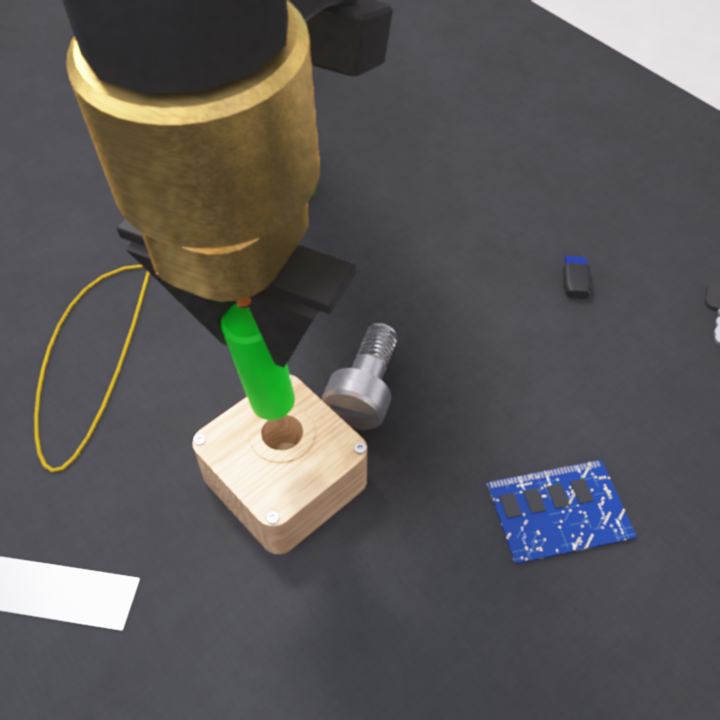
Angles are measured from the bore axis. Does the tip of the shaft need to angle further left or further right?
Further left
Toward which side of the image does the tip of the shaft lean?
Right
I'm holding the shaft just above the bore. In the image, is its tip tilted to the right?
Yes
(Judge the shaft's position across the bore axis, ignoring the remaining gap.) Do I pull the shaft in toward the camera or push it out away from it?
Push it out away from the camera, 9.1 mm.
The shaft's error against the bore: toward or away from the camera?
Toward
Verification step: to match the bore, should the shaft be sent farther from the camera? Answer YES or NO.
YES
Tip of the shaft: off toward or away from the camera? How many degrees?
Away, 5.5°
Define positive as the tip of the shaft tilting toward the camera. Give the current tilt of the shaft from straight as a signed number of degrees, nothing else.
-5.5
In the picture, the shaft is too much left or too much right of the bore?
Too much left
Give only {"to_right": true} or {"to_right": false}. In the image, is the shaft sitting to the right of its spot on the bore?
{"to_right": false}
